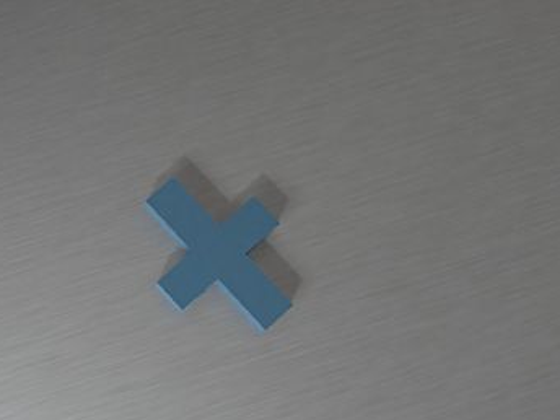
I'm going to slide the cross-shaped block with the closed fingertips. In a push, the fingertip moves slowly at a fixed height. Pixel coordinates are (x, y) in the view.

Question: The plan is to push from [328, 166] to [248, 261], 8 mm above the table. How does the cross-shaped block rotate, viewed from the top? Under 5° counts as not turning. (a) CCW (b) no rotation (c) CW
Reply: c
